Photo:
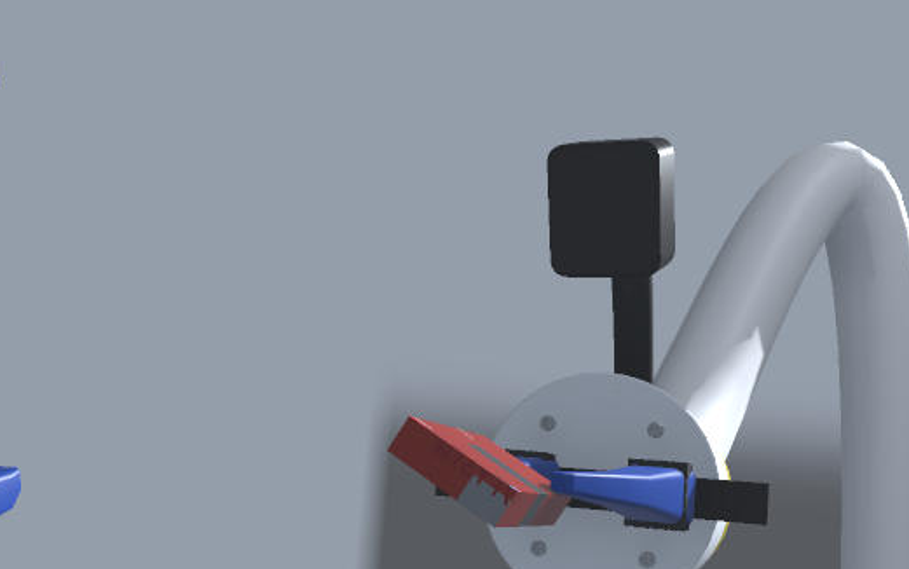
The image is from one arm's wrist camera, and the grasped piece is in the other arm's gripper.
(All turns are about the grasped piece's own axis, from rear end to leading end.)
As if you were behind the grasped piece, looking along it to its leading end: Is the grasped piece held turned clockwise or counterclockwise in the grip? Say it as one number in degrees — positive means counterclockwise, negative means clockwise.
29

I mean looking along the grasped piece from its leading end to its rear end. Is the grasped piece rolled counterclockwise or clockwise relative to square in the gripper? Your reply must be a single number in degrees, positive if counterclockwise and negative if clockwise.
-29

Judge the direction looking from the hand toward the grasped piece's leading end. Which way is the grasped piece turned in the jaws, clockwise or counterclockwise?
counterclockwise

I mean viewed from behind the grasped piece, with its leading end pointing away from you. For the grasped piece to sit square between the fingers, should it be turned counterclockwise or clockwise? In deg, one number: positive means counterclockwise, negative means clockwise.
-29
